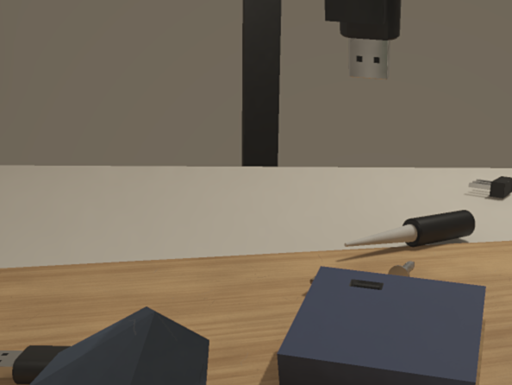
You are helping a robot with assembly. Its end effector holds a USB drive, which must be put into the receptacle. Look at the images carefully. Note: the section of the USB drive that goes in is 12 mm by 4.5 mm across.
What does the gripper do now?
It's lined up and straight, so slide it straight in.

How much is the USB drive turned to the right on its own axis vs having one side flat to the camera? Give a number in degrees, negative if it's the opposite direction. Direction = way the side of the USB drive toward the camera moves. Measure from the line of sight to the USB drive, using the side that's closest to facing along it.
-11.3

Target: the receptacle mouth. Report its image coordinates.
(366, 284)

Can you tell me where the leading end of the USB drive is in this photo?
(369, 76)

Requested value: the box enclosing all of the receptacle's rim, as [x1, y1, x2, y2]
[348, 278, 384, 290]

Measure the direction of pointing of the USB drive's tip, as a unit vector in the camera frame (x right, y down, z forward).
[-0.02, 0.83, 0.55]

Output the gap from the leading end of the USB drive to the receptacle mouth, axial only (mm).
77

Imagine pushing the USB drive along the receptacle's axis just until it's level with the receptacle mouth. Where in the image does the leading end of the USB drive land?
(366, 284)
